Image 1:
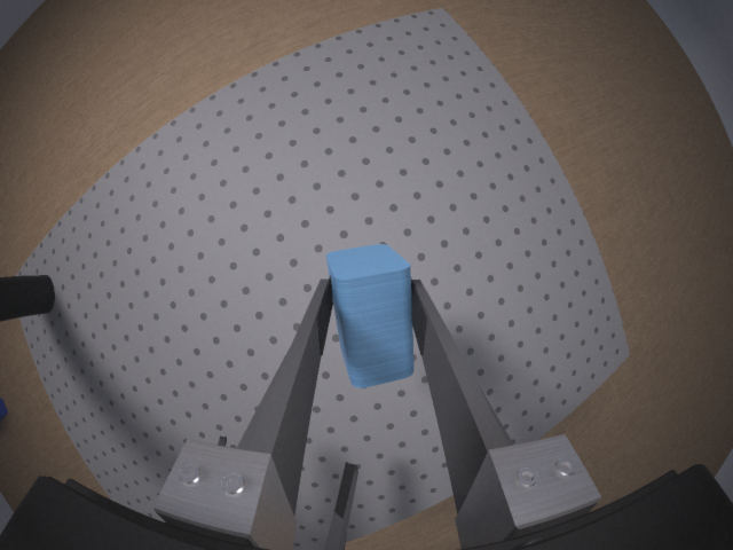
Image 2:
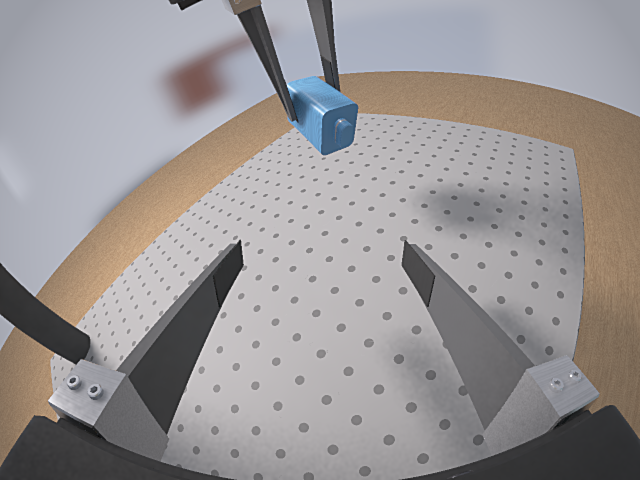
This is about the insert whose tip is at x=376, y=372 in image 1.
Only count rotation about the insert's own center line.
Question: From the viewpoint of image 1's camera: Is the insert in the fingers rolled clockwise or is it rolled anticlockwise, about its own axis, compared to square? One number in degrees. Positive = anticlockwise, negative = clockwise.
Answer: +13
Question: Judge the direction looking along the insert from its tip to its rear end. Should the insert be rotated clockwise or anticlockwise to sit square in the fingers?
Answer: Anticlockwise
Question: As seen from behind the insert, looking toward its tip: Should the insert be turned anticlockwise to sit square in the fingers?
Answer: No
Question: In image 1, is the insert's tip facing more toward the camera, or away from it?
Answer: Away
